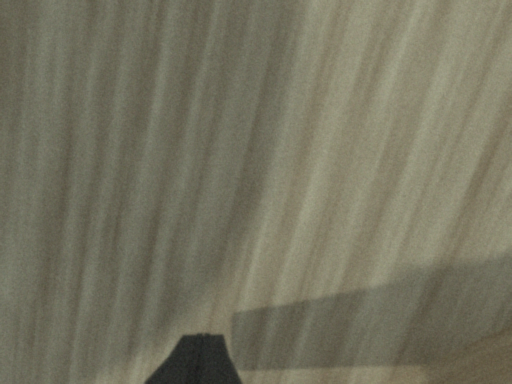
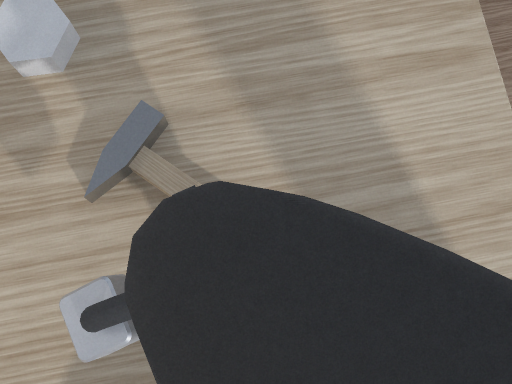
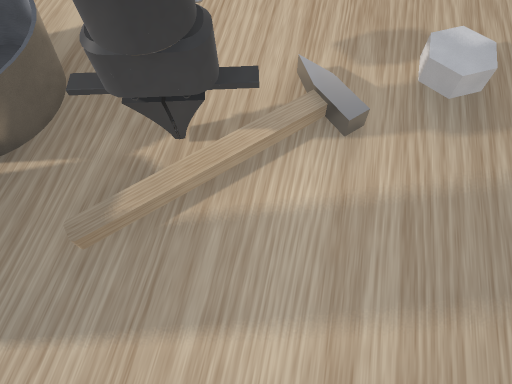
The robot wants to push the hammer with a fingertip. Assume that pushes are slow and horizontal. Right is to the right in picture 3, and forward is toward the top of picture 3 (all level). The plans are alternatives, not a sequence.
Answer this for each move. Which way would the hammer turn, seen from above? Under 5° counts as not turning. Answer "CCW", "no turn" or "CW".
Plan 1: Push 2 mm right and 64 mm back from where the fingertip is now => CCW
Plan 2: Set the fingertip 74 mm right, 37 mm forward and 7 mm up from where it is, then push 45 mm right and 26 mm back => CCW
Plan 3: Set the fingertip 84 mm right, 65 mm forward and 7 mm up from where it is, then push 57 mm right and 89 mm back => CW
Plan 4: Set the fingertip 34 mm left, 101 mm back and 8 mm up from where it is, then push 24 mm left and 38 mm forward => CW
